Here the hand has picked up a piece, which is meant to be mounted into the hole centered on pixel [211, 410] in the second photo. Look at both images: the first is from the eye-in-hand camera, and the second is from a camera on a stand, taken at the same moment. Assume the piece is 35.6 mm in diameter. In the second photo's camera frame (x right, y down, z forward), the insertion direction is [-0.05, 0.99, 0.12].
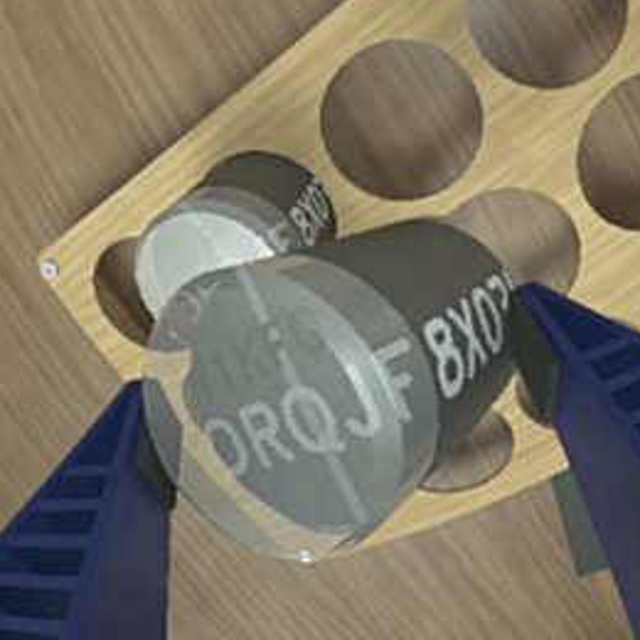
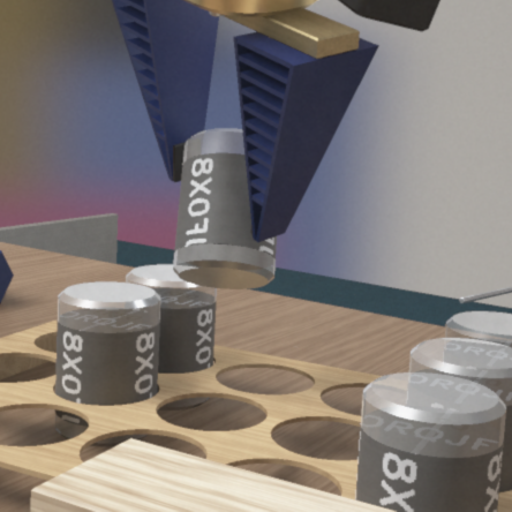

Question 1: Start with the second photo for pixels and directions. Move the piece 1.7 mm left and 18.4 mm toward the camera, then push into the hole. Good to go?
No. Swing the piece's tail end 25 deg toward the camera, pivoting on its leading end. Then make that move, and slide it straight in.
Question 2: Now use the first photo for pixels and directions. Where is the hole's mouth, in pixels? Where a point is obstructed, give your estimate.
[505, 262]
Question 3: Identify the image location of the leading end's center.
[435, 315]
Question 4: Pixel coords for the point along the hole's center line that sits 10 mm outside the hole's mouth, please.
[508, 281]
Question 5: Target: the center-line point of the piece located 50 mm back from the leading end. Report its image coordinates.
[243, 428]
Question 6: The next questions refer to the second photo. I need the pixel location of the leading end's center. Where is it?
[223, 278]
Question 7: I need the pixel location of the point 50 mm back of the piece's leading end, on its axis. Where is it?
[233, 145]
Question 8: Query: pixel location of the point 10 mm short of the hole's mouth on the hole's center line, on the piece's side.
[213, 382]
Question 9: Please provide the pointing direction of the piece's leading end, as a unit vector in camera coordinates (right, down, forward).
[-0.06, 0.95, -0.31]
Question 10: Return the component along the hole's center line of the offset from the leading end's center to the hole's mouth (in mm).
41.5 mm
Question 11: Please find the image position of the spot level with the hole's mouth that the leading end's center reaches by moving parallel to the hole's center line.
[217, 393]
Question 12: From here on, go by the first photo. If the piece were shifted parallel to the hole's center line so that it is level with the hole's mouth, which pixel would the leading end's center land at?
[441, 225]
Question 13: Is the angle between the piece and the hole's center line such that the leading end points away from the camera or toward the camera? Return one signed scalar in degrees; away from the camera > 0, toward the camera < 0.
+16
